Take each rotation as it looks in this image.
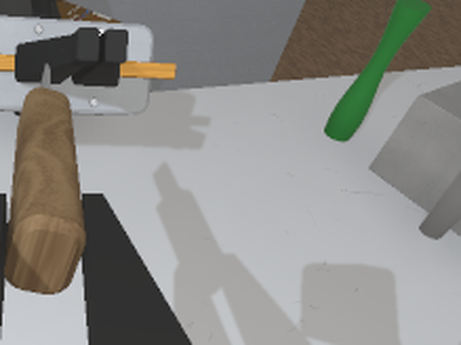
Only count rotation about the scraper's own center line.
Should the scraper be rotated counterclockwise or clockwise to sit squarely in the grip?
counterclockwise

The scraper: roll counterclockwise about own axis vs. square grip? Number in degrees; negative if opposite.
-15
